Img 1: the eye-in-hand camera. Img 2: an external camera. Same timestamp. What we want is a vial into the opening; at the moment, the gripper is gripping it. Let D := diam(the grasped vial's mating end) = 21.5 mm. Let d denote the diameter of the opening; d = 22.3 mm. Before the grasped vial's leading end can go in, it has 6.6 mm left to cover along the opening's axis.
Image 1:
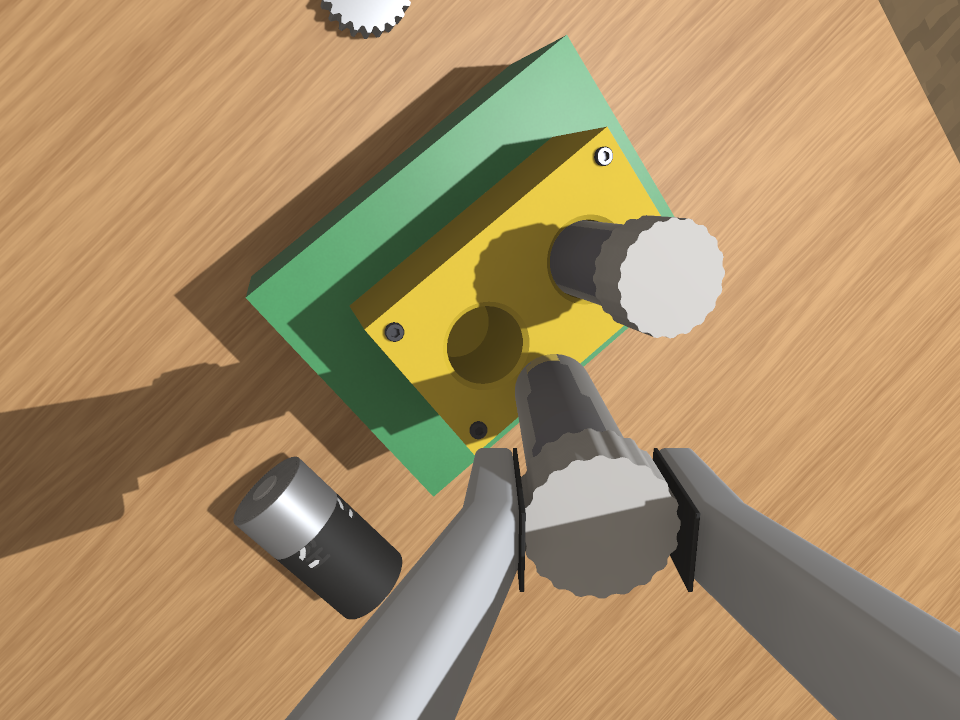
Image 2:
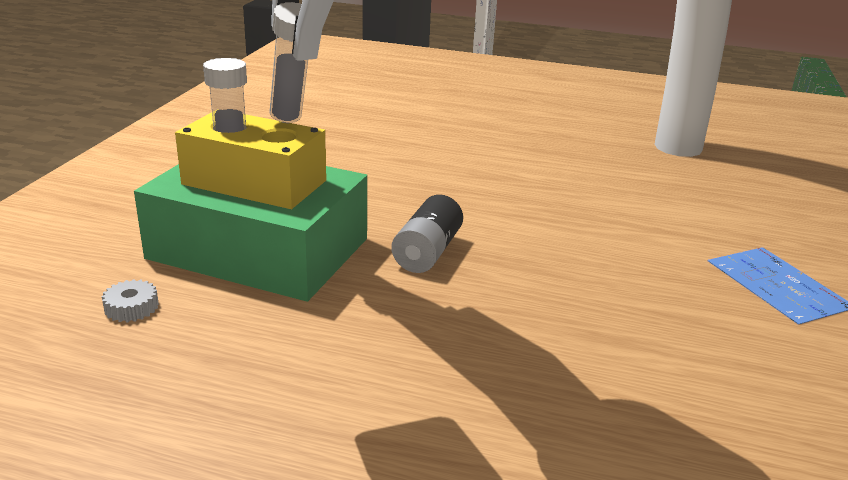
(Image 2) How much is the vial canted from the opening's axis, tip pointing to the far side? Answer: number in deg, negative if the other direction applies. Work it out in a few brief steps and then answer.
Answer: If it were straight, the vial would be seen about 69° from end-on
It's seen about 54° from end-on
Its back end leans 69 - 54 = 15° to the near side, so its tip points to the far side
=> 15
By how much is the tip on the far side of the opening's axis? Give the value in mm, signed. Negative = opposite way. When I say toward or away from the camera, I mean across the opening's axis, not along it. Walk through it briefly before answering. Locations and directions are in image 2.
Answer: Image 2: tip at x=285, y=114, opening at x=278, y=135
Image 1: tip at x=553, y=390, opening at x=487, y=346
Let g be the gap along the axis, d the offset away from image 2's camera, and s the offset to the right in image 2
s ≈ 5.0 mm
In image 2 it looks 13.8 mm out along the axis: 0.93 g + 0.37 d = 13.8
In image 1 it looks 22.1 mm out along the axis: 0.37 g + 0.89 d + 0.27 s = 22.1
Solving: g = 6.7 mm, d = 20.5 mm
=> 20.5
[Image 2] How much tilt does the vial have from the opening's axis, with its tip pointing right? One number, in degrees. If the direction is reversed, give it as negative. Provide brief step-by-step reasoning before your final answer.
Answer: Tip at x=285, y=114
50 mm back along its center line: x=292, y=50
If it were straight, that would be at x=282, y=41
The difference has a component of 9.4 px right
At about 1.58 px/mm, that's 9.4 / 1.58 = 5.9 mm
Its back end leans asin(5.9 / 50) = 7° that way, so its tip points left
=> -7
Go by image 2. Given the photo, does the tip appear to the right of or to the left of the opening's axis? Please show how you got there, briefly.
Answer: Tip at x=285, y=114, opening at x=278, y=135
Gap along the axis ≈ 6.6 mm
Pushed straight in, it lands at x=285, y=123
Its miss has a component of 7.6 px right
Scale that way ≈ 1.52 px/mm
Offset = 7.6 / 1.52 = 5.0 mm
=> right
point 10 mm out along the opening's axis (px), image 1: x=498, y=355
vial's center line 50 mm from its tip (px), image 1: x=578, y=464
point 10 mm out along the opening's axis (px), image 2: x=278, y=121
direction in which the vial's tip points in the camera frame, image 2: [-0.20, 0.71, 0.68]
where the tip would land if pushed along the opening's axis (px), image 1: x=544, y=383
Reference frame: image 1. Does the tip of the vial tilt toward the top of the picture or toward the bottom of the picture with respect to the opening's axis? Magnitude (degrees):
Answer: up, 1°
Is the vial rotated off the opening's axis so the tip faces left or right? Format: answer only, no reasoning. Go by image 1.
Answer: right
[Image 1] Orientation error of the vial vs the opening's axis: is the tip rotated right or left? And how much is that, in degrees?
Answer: right, 17°
